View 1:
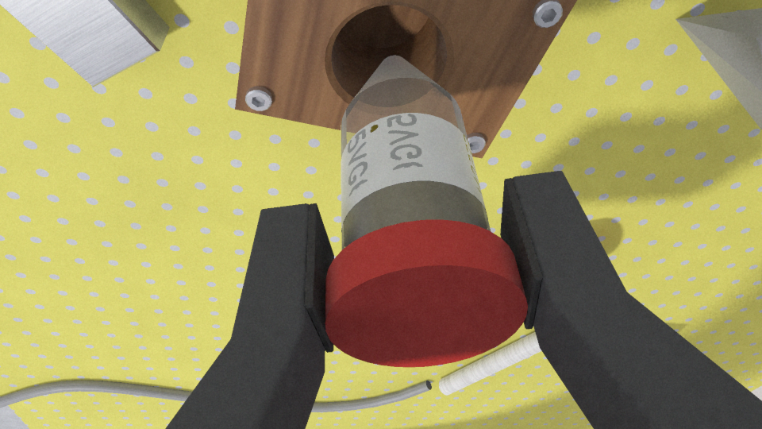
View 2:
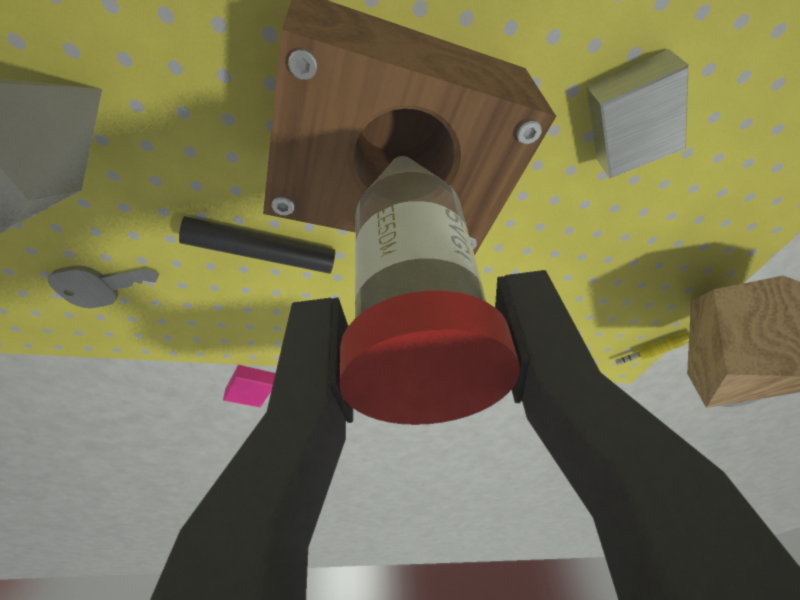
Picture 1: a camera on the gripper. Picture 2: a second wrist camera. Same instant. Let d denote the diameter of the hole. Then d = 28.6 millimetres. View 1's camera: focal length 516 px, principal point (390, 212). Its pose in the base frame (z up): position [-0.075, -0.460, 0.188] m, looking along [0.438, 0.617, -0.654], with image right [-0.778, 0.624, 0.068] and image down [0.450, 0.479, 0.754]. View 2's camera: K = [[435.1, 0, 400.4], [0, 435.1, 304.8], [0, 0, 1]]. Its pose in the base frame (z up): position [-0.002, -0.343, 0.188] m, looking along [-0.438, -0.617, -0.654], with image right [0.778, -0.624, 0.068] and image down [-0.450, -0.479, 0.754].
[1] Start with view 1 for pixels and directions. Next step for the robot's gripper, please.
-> It's lined up and straight, so slide it straight in.
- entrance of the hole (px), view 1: (389, 63)
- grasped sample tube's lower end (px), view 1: (393, 67)
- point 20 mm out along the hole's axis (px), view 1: (395, 115)
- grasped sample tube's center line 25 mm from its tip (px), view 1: (402, 134)
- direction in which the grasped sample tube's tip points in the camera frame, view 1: [-0.07, -0.75, 0.65]
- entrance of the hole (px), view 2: (404, 161)
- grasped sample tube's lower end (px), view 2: (402, 166)
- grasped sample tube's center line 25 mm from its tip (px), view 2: (409, 223)
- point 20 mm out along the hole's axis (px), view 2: (410, 204)
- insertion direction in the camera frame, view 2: [-0.07, -0.75, 0.65]
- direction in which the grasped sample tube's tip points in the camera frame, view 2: [-0.07, -0.75, 0.65]
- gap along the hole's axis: 1.9 mm
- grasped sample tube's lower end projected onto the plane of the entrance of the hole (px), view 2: (401, 162)
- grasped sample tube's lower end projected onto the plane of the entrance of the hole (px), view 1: (393, 62)
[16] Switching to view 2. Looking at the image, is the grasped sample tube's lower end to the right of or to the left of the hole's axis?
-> left
